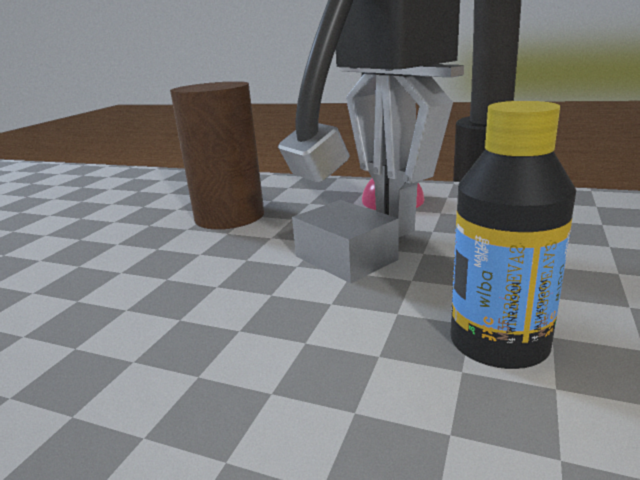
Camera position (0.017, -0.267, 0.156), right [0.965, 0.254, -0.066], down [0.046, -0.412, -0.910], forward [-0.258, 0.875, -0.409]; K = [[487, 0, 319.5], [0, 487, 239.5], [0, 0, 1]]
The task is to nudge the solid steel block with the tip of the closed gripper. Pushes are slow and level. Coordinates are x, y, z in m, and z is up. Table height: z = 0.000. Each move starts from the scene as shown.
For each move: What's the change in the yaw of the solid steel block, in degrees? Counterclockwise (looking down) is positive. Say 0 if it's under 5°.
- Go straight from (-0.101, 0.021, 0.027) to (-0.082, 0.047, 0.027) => -28
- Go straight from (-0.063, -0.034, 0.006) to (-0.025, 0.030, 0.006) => 51
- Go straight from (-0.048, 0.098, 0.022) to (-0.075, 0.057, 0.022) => 32
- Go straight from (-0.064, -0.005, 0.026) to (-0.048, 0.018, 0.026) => 15
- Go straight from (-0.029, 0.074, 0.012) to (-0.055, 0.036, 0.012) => 0
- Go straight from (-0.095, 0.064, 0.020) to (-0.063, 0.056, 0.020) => -11
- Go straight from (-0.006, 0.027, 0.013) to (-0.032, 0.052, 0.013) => 31
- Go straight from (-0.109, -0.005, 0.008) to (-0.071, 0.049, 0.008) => -31
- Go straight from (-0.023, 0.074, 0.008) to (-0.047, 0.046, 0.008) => 0
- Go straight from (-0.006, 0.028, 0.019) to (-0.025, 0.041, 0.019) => 13
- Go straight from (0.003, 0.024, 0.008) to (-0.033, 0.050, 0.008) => 28
